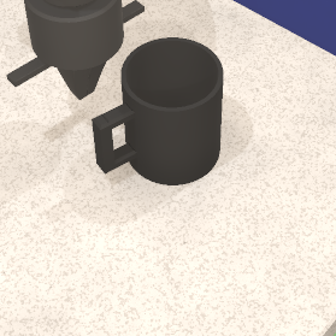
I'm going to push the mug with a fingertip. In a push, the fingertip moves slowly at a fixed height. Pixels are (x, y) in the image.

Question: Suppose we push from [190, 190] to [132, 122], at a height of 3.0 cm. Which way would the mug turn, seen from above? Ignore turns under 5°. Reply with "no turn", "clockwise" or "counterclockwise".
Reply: clockwise
